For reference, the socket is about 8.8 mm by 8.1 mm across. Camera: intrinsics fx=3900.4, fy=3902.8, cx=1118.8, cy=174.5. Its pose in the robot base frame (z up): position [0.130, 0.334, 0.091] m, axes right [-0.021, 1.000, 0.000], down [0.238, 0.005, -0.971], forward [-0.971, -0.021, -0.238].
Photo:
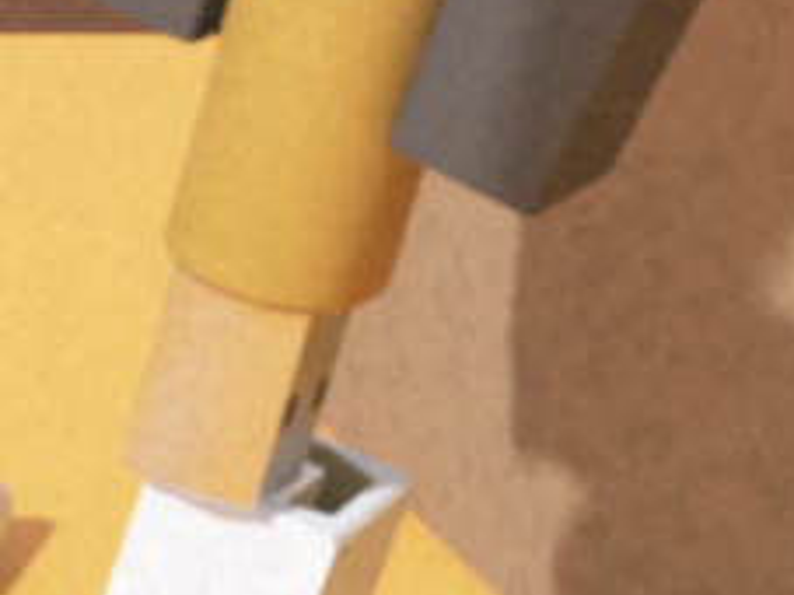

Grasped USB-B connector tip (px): (214, 470)
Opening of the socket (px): (288, 468)
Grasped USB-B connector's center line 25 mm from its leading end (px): (343, 37)
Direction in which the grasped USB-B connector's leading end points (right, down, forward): [-0.33, 0.90, 0.29]
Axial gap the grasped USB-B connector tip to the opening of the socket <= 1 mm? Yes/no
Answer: Yes
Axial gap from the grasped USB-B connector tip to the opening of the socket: 0.3 mm
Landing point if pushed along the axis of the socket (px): (212, 476)
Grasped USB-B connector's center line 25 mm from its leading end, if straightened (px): (363, 45)
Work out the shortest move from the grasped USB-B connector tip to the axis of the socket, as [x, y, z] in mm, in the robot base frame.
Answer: [-4.2, 3.0, -0.9]
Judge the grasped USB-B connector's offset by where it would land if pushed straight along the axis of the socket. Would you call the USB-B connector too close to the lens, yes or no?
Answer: Yes
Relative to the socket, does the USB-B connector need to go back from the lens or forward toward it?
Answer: Back from the lens, 3.8 mm.
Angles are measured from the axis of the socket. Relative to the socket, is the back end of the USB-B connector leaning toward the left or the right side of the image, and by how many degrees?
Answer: Toward the left side, 2 degrees
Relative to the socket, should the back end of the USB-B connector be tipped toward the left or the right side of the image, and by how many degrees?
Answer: Toward the right side, 2 degrees
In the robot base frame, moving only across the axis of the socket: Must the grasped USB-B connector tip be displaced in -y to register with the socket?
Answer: No
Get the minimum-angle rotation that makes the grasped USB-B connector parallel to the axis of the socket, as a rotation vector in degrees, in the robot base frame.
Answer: [-3, 0, 0]
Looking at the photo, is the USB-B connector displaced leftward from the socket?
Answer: Yes
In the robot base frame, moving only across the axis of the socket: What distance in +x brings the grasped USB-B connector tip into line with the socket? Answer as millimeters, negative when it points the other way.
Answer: -4.2
